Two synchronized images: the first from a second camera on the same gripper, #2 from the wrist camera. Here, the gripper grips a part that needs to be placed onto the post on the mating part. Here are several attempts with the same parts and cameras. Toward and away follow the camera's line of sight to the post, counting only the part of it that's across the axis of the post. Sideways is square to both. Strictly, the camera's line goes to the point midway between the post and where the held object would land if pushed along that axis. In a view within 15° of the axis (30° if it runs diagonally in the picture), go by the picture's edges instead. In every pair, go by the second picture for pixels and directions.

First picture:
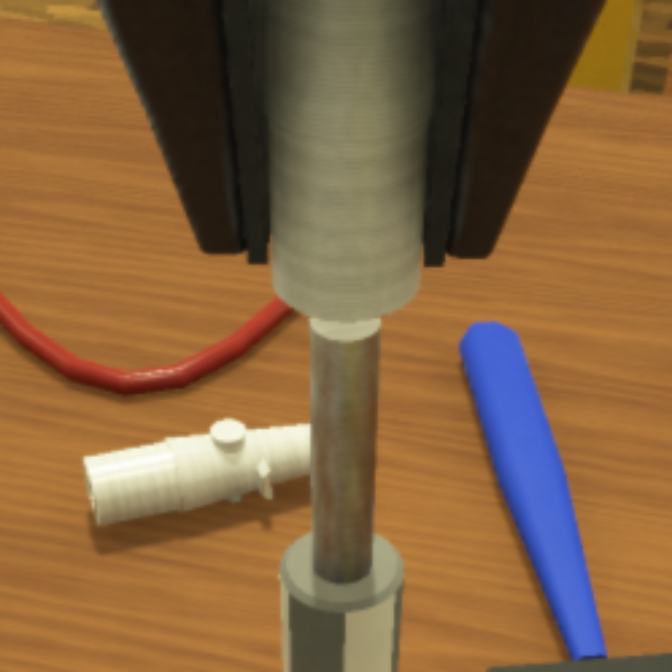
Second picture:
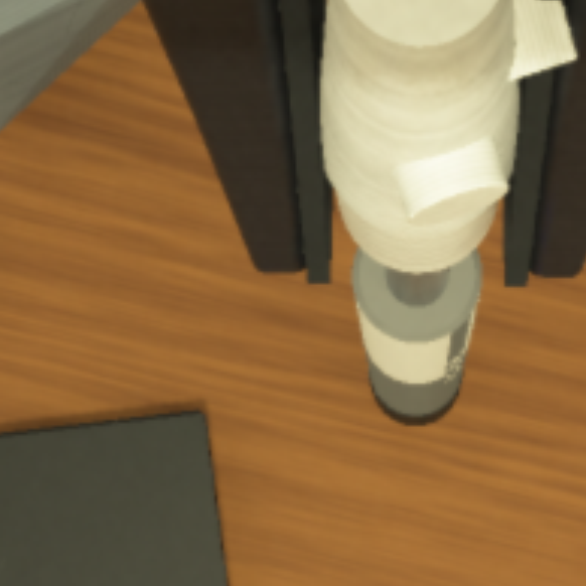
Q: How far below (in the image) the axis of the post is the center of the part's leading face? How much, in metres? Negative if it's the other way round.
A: 0.0000
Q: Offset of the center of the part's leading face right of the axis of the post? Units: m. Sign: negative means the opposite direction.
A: 0.0000
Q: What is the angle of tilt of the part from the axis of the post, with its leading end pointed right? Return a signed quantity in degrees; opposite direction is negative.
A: 0
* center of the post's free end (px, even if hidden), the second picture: (418, 201)
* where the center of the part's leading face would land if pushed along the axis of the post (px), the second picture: (418, 201)

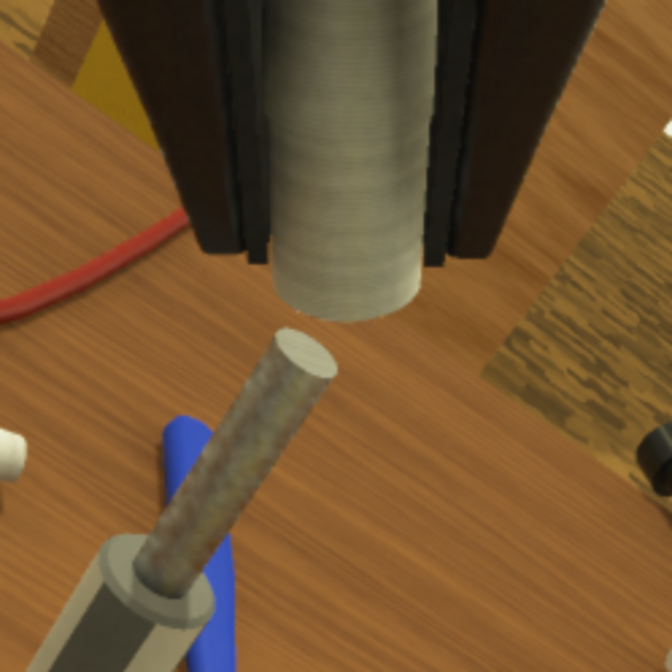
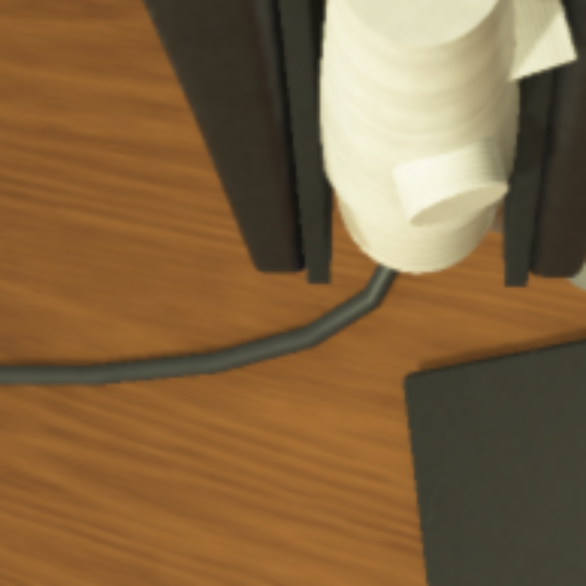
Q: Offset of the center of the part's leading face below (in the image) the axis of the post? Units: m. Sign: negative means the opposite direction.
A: 0.0011
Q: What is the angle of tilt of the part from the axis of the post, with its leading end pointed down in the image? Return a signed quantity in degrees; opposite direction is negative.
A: 14
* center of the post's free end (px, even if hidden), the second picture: (459, 181)
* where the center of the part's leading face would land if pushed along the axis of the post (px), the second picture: (460, 200)

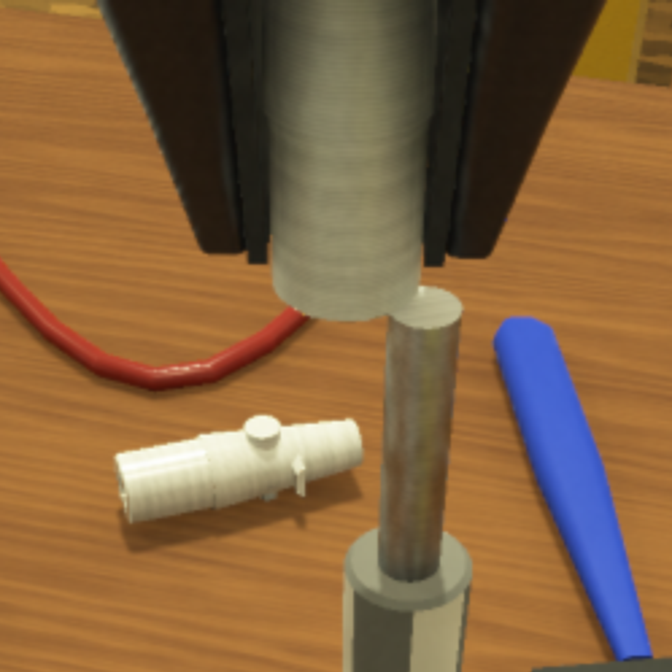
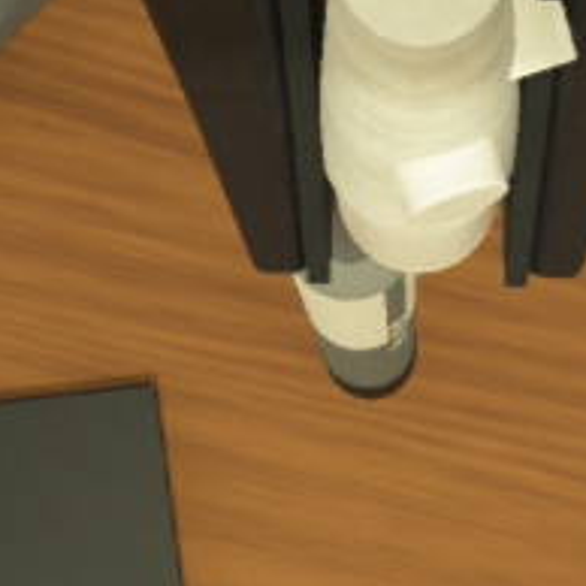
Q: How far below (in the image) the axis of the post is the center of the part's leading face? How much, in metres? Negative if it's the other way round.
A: 0.0028
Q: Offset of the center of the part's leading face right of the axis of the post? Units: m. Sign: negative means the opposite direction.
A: 0.0055
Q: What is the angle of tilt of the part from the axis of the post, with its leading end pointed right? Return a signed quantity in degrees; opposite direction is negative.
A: 0
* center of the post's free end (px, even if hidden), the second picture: (333, 144)
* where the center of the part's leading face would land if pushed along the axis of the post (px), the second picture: (418, 190)

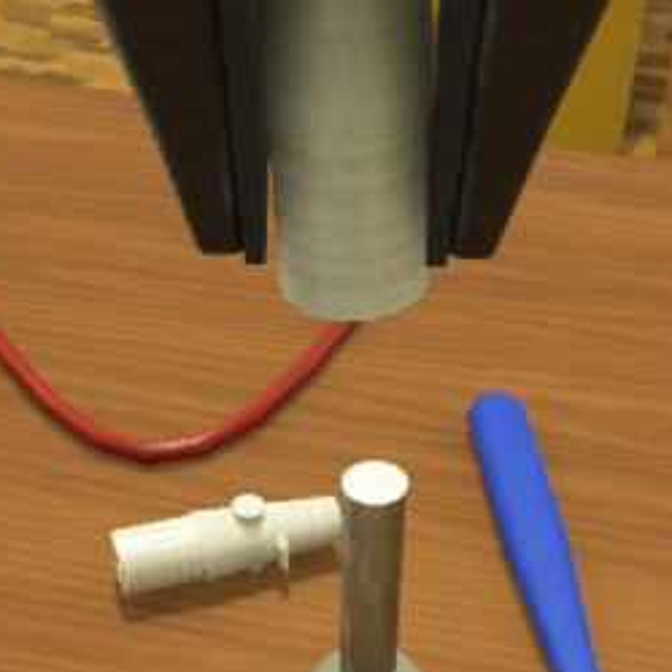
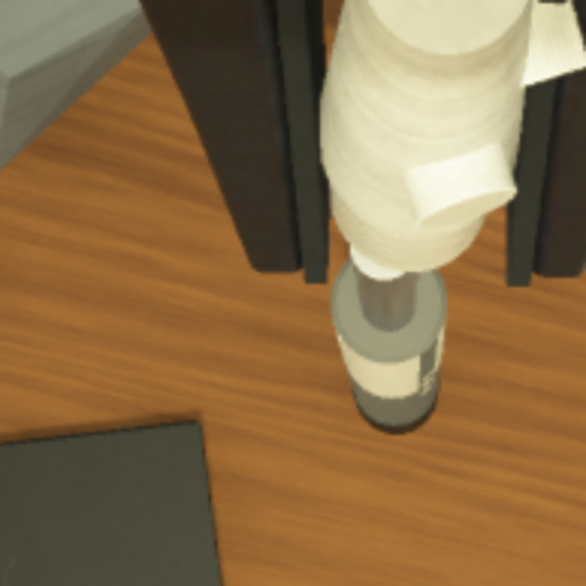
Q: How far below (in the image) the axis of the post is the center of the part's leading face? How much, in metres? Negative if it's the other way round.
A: 0.0004
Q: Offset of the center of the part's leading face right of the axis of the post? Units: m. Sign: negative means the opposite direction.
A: 0.0020
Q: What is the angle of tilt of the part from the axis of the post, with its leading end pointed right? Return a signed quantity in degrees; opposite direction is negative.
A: -3
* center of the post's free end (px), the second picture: (383, 244)
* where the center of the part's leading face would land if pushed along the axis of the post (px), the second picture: (409, 249)

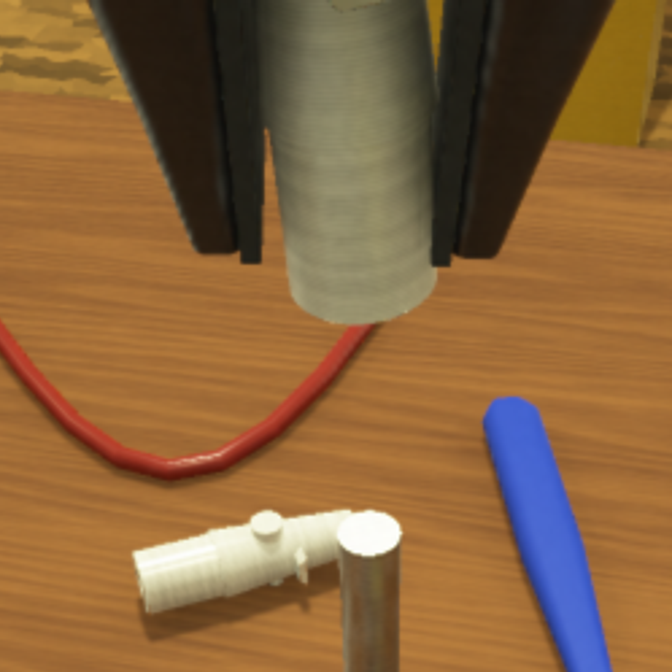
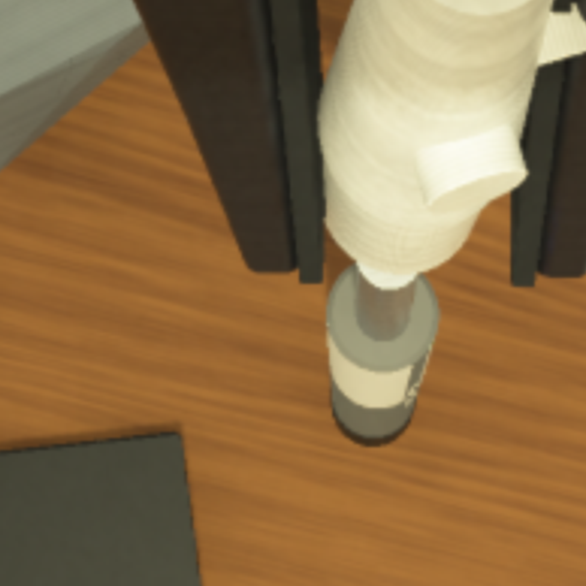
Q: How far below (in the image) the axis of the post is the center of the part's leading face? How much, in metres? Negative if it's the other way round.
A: 0.0012
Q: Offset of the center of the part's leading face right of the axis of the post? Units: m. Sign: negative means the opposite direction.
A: 0.0000
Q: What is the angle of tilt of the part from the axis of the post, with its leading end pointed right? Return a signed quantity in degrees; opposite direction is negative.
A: -3
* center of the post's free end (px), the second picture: (389, 254)
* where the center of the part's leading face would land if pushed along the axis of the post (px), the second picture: (389, 270)

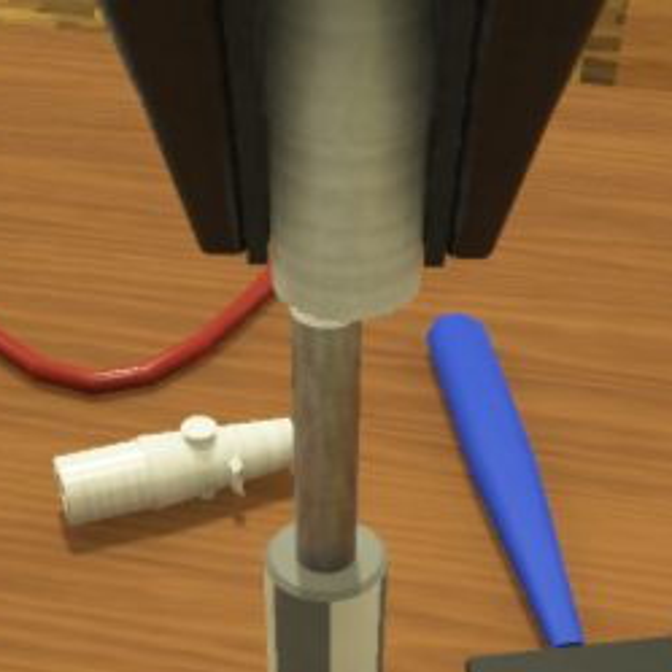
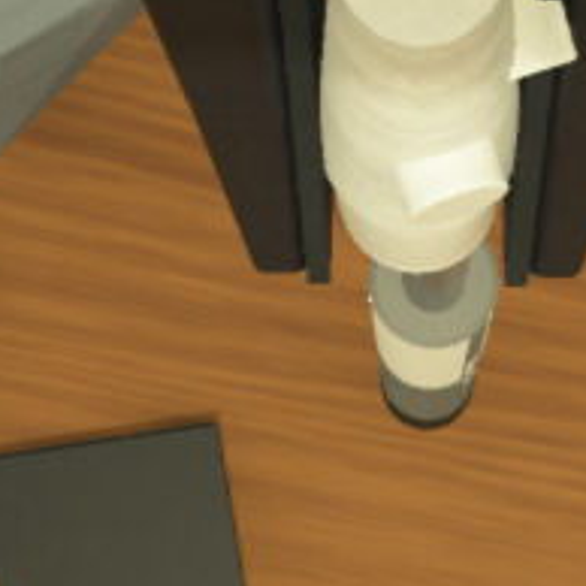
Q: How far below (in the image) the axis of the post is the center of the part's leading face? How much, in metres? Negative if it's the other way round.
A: -0.0005
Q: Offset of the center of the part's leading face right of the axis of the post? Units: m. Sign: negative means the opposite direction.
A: -0.0014
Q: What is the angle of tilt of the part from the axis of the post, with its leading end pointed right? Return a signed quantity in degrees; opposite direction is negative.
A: 0
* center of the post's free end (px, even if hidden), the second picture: (438, 207)
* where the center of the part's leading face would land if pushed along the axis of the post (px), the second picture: (418, 198)
